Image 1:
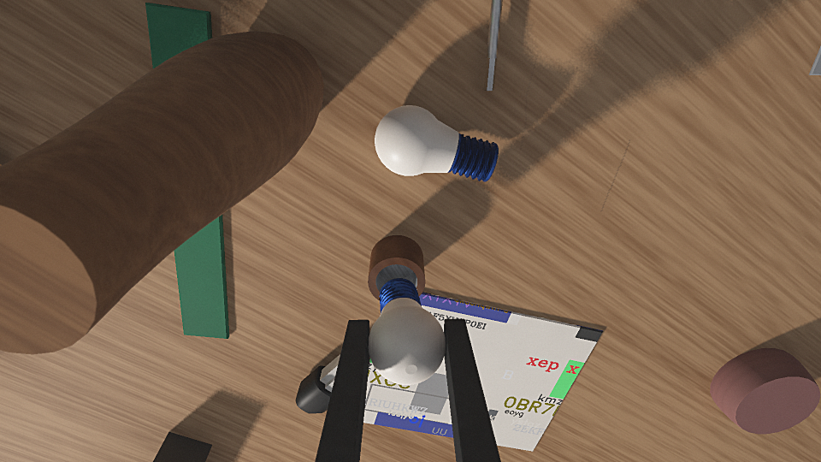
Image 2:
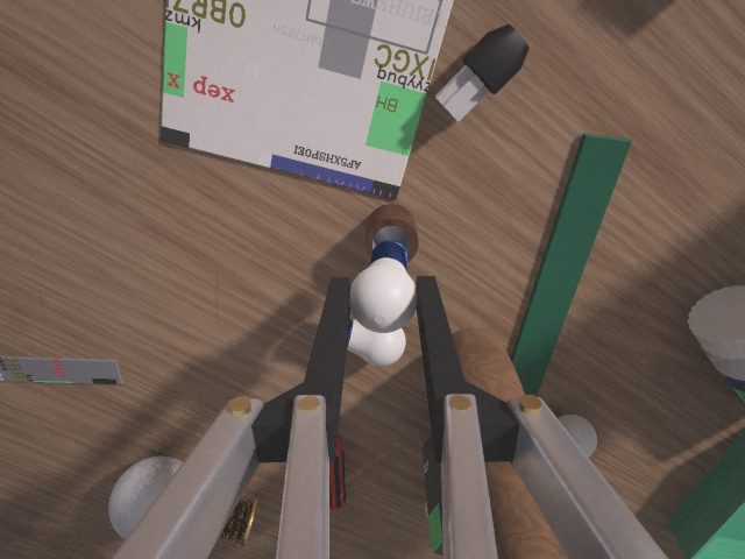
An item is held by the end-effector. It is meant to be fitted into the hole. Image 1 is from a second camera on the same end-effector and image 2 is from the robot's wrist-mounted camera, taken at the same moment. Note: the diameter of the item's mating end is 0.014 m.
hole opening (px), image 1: (396, 282)
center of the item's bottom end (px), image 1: (398, 294)
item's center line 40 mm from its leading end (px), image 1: (411, 369)
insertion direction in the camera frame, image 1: [-0.02, -0.46, 0.89]
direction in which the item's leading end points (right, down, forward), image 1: [-0.11, -0.38, 0.92]
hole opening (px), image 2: (391, 243)
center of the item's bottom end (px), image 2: (390, 255)
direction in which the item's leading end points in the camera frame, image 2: [0.11, -0.54, 0.83]
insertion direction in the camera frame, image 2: [0.02, -0.47, 0.88]
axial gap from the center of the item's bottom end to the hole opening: 9 mm
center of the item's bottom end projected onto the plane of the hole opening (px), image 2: (390, 245)
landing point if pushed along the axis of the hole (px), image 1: (398, 280)
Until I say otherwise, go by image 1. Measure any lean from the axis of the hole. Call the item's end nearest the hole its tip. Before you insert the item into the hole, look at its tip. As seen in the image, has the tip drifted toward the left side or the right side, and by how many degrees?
The left side, 5 degrees
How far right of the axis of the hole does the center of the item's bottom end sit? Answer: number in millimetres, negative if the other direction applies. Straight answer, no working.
+1
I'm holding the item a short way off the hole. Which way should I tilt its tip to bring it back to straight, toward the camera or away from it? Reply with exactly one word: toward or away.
toward
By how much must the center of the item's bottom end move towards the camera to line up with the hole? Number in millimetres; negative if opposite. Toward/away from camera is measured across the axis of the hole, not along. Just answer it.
-1
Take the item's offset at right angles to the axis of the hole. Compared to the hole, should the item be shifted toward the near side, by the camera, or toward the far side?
Toward the far side, 1 mm.
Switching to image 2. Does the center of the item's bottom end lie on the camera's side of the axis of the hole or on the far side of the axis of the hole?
far side
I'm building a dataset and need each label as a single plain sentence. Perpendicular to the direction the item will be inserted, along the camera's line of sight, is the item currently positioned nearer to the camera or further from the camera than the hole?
It is positioned further from the camera.
